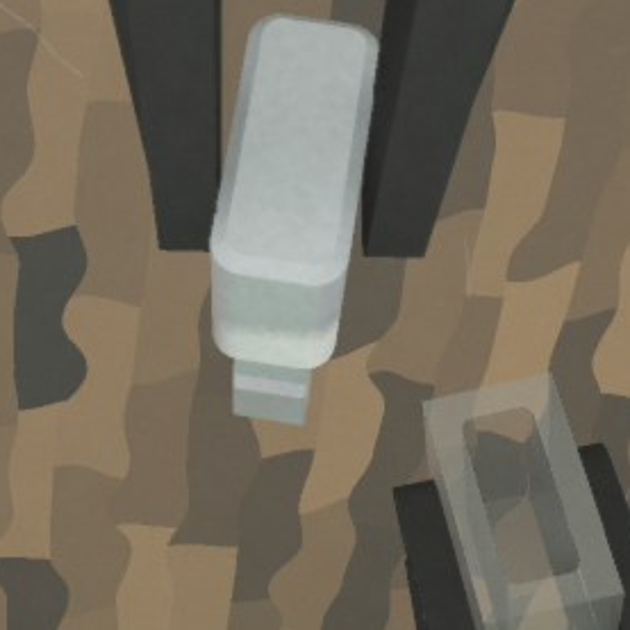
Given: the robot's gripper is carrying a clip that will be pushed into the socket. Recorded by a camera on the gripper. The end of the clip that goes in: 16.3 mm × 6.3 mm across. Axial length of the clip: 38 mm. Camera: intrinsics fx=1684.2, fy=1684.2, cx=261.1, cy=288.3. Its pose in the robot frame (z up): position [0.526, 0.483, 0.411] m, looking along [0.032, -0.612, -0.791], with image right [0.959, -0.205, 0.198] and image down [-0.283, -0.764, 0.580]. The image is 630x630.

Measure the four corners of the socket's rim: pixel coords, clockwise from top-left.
(459, 420), (530, 404), (582, 570), (507, 587)

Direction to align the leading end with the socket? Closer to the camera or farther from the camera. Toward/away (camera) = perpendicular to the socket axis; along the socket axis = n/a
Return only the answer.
Closer

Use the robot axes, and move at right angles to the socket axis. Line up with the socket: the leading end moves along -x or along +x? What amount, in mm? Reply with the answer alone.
+x, 16.9 mm

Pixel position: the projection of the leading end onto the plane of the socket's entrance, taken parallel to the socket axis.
(297, 409)

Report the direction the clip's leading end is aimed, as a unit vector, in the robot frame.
[-0.10, -0.86, -0.50]

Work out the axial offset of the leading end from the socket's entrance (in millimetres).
13.1 mm

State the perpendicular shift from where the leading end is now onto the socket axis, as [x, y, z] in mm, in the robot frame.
[16.9, -5.1, 13.7]

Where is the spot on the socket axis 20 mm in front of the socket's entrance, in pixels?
(521, 390)

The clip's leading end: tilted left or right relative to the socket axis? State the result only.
Left

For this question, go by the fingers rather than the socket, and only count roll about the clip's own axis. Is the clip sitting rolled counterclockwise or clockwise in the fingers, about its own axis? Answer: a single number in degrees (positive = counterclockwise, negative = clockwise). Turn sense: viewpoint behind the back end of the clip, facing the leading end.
-8

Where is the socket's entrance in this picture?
(519, 493)

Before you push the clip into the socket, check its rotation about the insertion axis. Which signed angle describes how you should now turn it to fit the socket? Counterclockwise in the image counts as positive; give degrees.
+20°

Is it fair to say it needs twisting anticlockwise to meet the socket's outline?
Yes

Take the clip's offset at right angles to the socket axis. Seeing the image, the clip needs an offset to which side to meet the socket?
The right

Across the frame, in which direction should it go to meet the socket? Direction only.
right

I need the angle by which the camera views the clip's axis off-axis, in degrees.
22°

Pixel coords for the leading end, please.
(281, 341)

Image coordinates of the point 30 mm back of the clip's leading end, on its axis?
(293, 188)

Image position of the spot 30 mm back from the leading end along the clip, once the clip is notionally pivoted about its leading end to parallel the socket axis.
(234, 140)

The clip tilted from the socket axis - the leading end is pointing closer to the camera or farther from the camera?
Farther
